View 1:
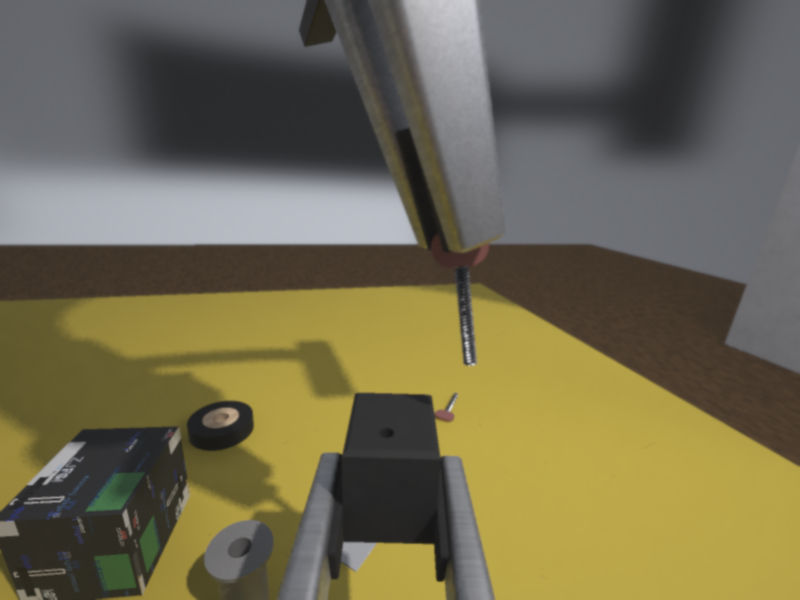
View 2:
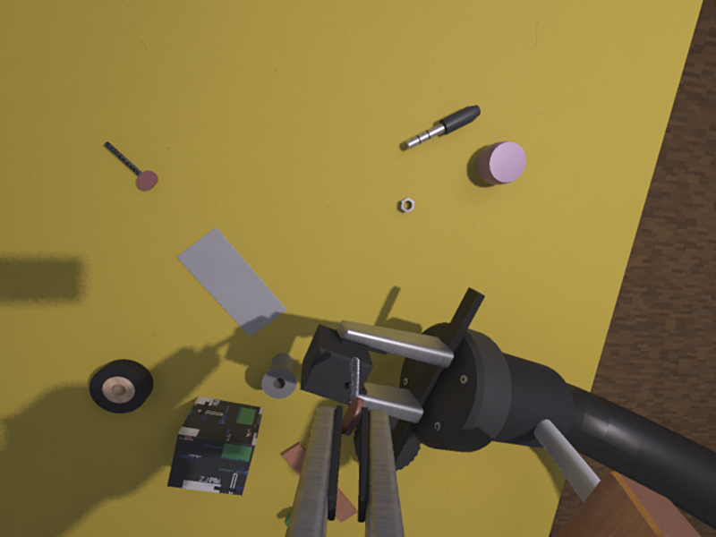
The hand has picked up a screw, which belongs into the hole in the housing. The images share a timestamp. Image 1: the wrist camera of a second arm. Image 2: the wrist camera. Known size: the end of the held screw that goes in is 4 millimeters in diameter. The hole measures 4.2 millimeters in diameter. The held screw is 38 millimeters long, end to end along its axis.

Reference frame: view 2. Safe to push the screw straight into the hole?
Not yet. Swing the screw's tail end 9° right and 6° closer to the camera, pivoting on its tip. Move the screw 5.5 mm left and 23.4 mm farther from the camera. Then guide it straight in.
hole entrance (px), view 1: (386, 432)
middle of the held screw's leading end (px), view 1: (470, 363)
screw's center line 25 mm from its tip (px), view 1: (462, 275)
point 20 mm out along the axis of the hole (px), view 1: (388, 367)
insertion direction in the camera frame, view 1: [-0.03, 0.94, 0.33]
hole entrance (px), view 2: (347, 385)
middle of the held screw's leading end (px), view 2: (355, 360)
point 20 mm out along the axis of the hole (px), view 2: (351, 410)
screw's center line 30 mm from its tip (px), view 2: (352, 410)
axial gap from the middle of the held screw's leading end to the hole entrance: 18.0 mm
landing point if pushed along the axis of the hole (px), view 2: (351, 342)
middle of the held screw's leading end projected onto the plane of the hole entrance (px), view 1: (464, 418)

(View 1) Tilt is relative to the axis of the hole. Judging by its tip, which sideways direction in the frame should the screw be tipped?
Left

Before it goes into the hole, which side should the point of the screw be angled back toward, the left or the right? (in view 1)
It should be angled back toward the left.
